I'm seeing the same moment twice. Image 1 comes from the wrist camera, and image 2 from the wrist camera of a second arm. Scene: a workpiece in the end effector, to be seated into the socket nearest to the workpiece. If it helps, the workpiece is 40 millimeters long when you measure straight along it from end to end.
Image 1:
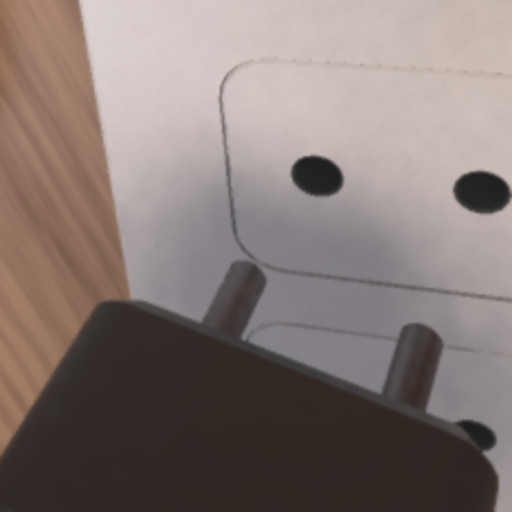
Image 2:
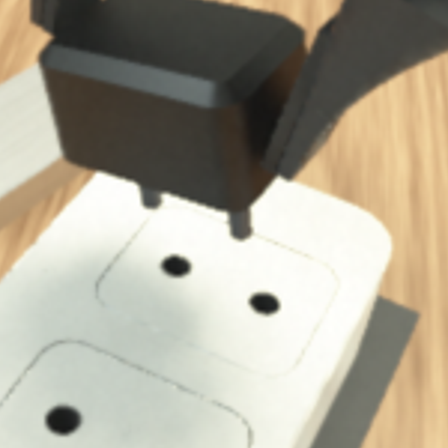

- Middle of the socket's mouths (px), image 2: [220, 284]
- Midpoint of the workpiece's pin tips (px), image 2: [195, 219]
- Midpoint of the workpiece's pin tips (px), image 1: [333, 302]
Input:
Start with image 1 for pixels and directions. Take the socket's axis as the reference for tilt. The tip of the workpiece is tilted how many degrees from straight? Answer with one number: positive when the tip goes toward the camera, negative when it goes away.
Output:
+4.6°
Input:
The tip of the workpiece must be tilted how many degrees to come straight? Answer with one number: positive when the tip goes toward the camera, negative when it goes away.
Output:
-4.6°
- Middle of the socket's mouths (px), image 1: [397, 184]
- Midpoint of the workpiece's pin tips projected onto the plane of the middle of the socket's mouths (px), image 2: [188, 281]
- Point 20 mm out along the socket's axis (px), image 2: [232, 207]
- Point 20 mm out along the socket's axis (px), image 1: [384, 318]
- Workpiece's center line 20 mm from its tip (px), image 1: [265, 475]
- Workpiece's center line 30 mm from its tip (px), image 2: [175, 79]
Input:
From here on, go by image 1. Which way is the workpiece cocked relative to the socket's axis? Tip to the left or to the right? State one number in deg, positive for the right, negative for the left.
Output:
10.2
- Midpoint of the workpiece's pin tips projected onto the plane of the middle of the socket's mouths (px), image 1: [350, 196]
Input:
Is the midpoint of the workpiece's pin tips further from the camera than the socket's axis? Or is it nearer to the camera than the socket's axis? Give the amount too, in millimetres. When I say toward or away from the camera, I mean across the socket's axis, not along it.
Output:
Further, 3.2 mm
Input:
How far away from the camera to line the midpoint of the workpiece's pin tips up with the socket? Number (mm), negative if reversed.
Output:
-3.2
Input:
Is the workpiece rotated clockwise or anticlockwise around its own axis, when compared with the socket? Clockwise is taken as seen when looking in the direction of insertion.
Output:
Clockwise
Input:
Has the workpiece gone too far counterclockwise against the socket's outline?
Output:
No
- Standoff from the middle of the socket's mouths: 16.4 mm
